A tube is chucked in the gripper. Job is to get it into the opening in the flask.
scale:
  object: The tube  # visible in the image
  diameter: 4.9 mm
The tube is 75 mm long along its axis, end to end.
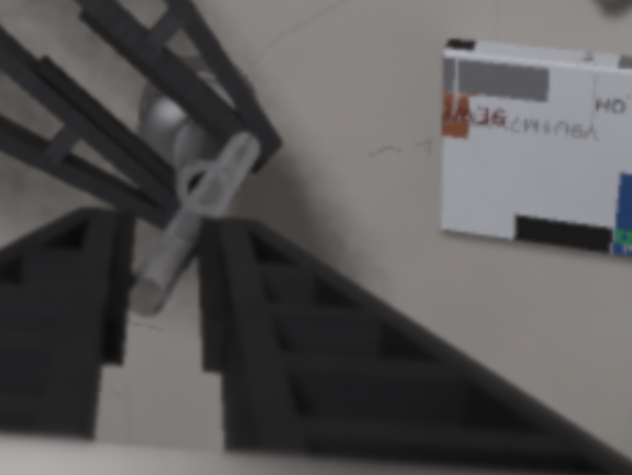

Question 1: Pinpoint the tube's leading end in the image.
(243, 148)

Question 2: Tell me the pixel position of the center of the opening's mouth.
(204, 188)

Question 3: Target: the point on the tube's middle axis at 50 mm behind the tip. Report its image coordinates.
(186, 234)

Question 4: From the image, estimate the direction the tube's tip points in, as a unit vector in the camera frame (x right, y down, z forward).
[0.22, -0.25, 0.94]

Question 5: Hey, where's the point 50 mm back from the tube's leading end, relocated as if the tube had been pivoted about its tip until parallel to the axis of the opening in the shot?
(260, 238)

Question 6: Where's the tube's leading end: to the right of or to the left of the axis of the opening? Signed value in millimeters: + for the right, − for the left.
6

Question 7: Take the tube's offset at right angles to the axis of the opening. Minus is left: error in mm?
6 mm

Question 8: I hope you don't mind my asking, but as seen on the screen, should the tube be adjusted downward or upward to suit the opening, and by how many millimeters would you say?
Downward, 7 mm

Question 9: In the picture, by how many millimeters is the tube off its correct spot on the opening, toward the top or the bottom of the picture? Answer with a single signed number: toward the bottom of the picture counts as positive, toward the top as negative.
-7 mm

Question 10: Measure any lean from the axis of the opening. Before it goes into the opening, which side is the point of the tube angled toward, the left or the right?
It's angled toward the right.

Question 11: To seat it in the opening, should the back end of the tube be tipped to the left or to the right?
right
